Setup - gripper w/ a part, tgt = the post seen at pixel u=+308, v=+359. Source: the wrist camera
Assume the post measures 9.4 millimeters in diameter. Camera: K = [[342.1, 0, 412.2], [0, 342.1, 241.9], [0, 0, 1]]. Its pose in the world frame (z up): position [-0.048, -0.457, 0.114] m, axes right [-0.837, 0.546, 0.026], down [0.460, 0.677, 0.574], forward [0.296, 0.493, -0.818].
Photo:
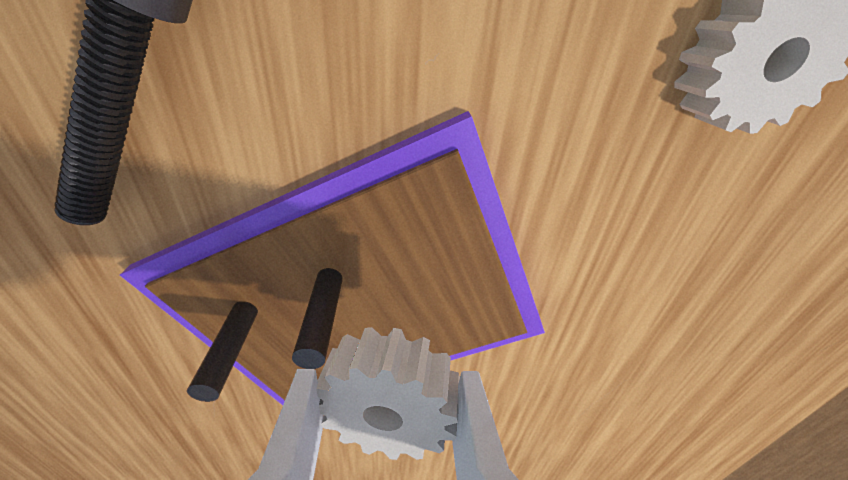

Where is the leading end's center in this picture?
[393, 375]

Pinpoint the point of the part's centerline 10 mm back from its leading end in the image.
[384, 409]

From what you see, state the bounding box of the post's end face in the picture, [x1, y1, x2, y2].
[291, 348, 325, 369]

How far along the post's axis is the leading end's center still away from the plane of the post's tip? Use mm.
5 mm

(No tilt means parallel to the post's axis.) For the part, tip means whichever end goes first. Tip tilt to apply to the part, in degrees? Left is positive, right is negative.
+11°

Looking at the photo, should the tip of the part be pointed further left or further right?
It should be pointed further left.

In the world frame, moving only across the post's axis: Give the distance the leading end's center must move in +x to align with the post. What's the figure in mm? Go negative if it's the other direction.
20

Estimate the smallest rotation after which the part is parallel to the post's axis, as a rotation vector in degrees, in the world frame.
[-9, -7, 0]

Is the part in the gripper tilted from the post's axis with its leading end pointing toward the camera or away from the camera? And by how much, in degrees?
Away, 2°

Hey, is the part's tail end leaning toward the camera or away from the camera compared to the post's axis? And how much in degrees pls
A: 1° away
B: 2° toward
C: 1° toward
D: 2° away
B

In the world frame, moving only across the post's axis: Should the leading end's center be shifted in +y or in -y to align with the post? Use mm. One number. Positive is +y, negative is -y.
-14

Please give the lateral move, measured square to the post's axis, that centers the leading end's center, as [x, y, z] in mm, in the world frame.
[19.9, -13.9, 0.0]

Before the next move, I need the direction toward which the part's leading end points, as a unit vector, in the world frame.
[-0.12, 0.16, -0.98]

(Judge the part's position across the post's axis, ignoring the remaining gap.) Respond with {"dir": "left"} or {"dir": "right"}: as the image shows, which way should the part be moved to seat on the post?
{"dir": "left"}

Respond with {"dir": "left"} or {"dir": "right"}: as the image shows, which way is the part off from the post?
{"dir": "right"}

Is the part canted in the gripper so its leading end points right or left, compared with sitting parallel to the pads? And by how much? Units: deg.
Right, 11°
